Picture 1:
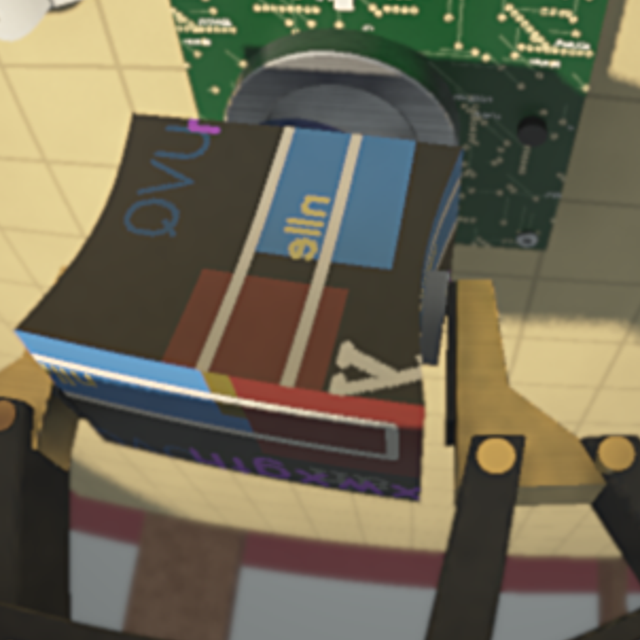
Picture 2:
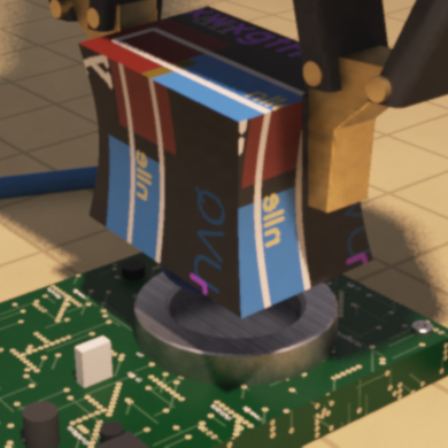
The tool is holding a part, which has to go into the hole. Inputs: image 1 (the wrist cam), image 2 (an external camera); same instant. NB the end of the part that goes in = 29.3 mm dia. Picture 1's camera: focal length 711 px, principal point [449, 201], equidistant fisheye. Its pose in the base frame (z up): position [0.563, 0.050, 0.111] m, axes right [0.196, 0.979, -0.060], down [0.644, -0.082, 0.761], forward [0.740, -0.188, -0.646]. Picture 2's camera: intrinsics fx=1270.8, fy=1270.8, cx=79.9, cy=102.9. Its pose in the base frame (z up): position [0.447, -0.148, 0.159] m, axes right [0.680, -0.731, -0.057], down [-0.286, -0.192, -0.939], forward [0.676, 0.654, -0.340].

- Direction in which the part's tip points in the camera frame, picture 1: [0.11, -0.73, 0.67]
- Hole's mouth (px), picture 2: [235, 301]
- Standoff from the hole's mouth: 12.7 mm
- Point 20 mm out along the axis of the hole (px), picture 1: [320, 230]

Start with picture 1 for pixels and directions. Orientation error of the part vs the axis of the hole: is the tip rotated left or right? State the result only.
Right
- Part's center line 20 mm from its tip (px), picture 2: [223, 181]
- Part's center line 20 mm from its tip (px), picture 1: [277, 268]

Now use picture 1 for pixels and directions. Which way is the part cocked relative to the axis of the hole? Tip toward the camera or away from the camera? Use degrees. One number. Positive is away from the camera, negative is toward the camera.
1
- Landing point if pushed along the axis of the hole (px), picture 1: [320, 127]
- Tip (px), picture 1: [307, 177]

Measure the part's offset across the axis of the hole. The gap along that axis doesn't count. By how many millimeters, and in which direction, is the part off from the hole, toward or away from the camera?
4.2 mm toward the camera

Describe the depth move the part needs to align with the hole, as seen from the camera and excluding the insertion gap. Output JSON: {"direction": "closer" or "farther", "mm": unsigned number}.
{"direction": "farther", "mm": 4.2}
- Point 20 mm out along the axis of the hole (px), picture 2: [233, 221]
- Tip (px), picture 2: [224, 262]
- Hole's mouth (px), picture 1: [338, 147]
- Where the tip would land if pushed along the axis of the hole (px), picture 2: [226, 314]

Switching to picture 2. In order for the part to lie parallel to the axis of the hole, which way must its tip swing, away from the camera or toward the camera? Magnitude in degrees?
4° toward
